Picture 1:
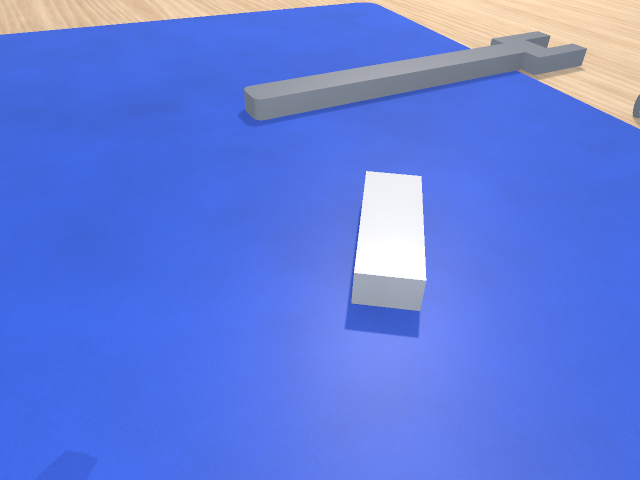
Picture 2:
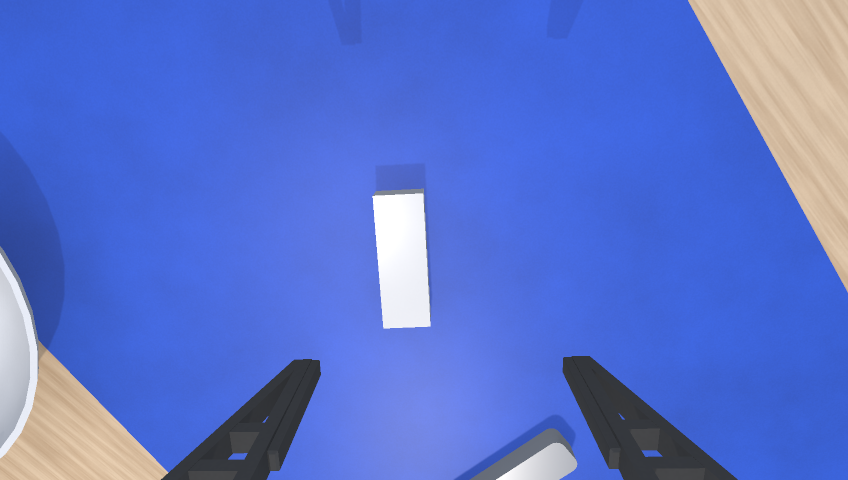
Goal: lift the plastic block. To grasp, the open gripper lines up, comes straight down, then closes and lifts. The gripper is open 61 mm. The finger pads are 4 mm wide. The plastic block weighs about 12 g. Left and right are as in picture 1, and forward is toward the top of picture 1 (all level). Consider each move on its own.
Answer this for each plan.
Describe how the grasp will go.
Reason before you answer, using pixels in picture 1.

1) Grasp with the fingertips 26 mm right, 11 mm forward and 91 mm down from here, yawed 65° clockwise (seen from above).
Open fingertips: (385, 172) and (456, 270)
Their height above the table: 3 mm
Way in: clear.
The fingers overlap it by 9 mm from their tips.
They meet a corner or a slope.
That's too steep for friction to hold.
Answer: It slips out as the fingers close.

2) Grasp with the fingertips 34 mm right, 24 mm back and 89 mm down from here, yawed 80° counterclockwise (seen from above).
Open fingertips: (447, 353) and (472, 223)
Their height above the table: 5 mm
Way in: clear.
Between the pads: nothing. They close 7 mm to the side of it.
Answer: The fingers miss it, and close on air.

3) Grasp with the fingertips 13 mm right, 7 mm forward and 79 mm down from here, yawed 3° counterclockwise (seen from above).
Open fingertips: (295, 185) and (477, 200)
Their height above the table: 15 mm
Way in: clear.
Between the pads: nothing. They close 3 mm short of it.
Answer: The fingers miss it, and close on air.

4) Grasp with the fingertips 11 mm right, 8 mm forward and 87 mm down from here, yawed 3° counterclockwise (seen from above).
Open fingertips: (290, 204) and (466, 219)
Their height above the table: 6 mm
Way in: clear.
The fingers overlap it by 6 mm from their tips.
Width at the pads: 19 mm
Once gripped, the pads press on it head-on.
Weight: about 12 g
Center of mass: (390, 233), 12 mm horizontally from the middle of where it's gripped
The pads can hold that.
Answer: It's held firmly, and lifts cleanly.

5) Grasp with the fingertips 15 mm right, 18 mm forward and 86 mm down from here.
Open fingertips: (302, 183) and (471, 201)
Their height above the table: 8 mm
Way in: clear.
The fingers overlap it by 4 mm from their tips.
Width at the pads: 19 mm
Once gripped, the pads press on it head-on.
Weight: about 12 g
Center of mass: (390, 233), 22 mm horizontally from the middle of where it's gripped
The pads can hold that.
Answer: It's held firmly, and lifts cleanly.

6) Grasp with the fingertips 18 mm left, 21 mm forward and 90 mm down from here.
Open fingertips: (215, 186) and (378, 204)
Their height above the table: 4 mm
Way in: a finger hits the plastic block at (385, 189).
Answer: A finger hits the plastic block on the way in.

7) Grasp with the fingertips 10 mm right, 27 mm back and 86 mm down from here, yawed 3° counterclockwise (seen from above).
Open fingertips: (279, 267) and (489, 286)
Their height above the table: 7 mm
Way in: clear.
The fingers overlap it by 5 mm from their tips.
Width at the pads: 19 mm
Once gripped, the pads press on it head-on.
Weight: about 12 g
Center of mass: (390, 233), 24 mm horizontally from the middle of where it's gripped
The pads can hold that.
Answer: It's held firmly, and lifts cleanly.

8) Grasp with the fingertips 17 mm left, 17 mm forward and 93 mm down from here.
Open fingertips: (216, 200) and (380, 219)
Their height above the table: 0 mm
Way in: a finger hits the plastic block at (388, 196).
Answer: A finger hits the plastic block on the way in.
